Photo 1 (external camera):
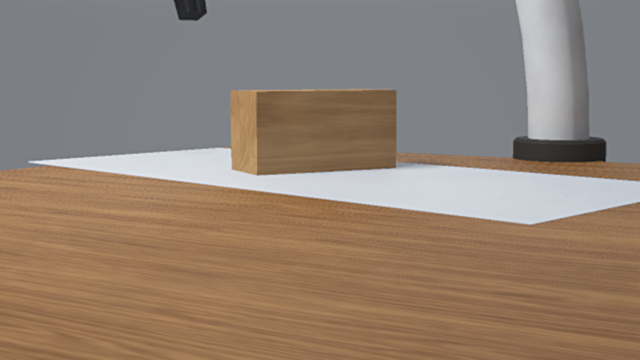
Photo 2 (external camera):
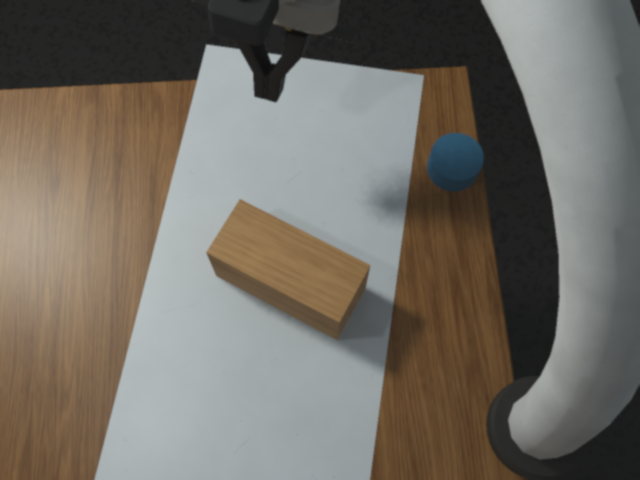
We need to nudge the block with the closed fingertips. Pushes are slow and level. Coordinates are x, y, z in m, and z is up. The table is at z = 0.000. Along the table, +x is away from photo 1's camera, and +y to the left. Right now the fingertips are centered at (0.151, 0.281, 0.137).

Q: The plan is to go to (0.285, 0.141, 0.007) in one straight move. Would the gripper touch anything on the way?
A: Yes.
